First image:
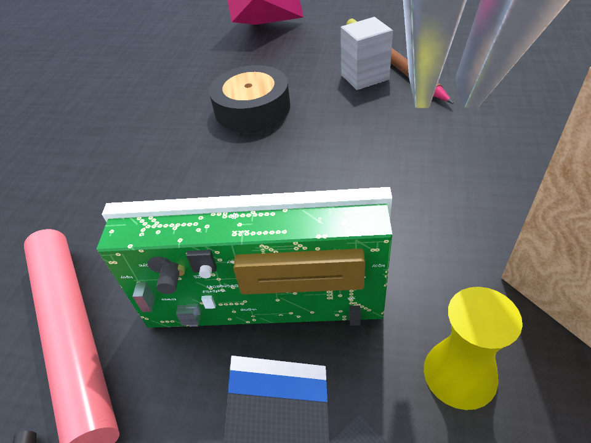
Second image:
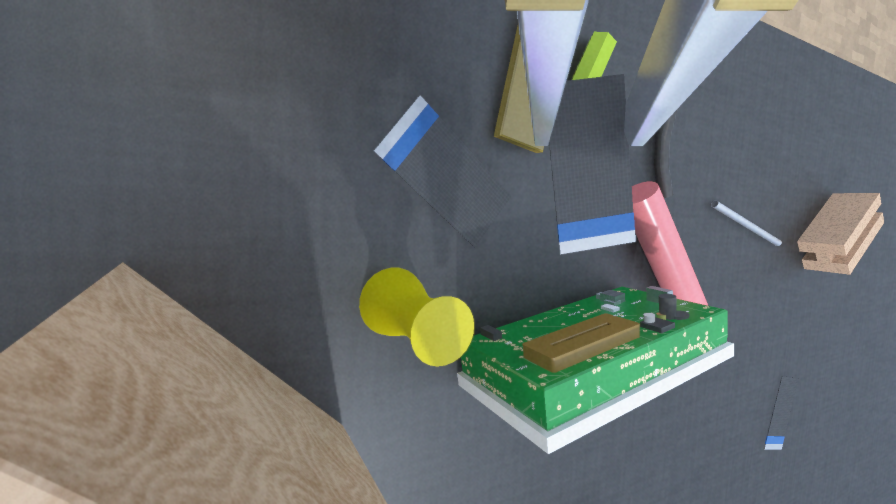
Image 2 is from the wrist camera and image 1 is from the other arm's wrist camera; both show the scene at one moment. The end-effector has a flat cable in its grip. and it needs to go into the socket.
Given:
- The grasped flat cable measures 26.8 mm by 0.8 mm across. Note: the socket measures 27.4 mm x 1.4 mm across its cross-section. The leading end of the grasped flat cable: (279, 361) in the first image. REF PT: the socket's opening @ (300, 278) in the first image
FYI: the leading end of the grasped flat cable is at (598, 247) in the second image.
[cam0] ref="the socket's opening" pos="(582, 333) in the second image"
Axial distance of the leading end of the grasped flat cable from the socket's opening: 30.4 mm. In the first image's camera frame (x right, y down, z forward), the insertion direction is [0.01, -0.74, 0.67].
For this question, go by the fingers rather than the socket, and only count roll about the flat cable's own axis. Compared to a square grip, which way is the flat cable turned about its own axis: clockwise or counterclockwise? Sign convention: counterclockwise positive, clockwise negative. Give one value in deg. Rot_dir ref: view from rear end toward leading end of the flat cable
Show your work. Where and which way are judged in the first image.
Across its leading end, its midline runs from (232, 356) to (323, 366)
Square in the fingers, that would run from (234, 353) to (321, 368)
So it's rolled about 8° counterclockwise
So: 8
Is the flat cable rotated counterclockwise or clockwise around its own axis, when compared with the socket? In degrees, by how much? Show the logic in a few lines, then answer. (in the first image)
Across its leading end, its midline runs from (232, 356) to (323, 366)
Matched to the socket, that would run from (232, 363) to (326, 359)
So it's rolled about 21° clockwise
So: 21° clockwise
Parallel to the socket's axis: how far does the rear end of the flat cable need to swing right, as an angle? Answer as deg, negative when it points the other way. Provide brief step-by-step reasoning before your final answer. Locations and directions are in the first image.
Leading end at (279, 361)
20 mm back along its center line: (277, 438)
If it were straight, that would be at (276, 438)
The difference has a component of 1.2 px right
At about 4.04 px/mm, that's 1.2 / 4.04 = 0.3 mm
Its rear end leans asin(0.3 / 20) = 1° that way, so its leading end points left
So: -1
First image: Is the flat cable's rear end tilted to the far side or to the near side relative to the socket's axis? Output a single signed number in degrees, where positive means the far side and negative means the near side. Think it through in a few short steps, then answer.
If it were straight, the flat cable would be seen about 65° from end-on
It's seen about 67° from end-on
Its rear end leans 67 - 65 = 2° to the far side, so its leading end points to the near side
So: 2
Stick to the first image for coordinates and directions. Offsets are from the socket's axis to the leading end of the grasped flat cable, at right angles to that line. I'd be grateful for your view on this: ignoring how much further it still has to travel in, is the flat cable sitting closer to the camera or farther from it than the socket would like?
closer
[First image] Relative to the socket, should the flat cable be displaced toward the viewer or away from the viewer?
Away from the viewer
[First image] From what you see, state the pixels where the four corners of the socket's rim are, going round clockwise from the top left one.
(258, 279), (342, 275), (342, 277), (259, 281)
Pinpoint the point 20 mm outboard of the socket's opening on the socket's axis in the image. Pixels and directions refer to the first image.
(300, 334)
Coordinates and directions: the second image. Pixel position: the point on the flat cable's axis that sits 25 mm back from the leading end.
(591, 173)
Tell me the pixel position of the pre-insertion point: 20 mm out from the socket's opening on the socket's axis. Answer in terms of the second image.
(578, 278)
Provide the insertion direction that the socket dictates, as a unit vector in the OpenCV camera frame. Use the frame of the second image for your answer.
[0.11, 0.97, 0.19]
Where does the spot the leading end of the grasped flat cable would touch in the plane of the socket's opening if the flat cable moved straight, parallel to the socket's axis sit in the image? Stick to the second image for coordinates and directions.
(602, 332)
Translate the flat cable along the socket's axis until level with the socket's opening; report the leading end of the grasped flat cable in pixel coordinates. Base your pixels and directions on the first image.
(282, 272)
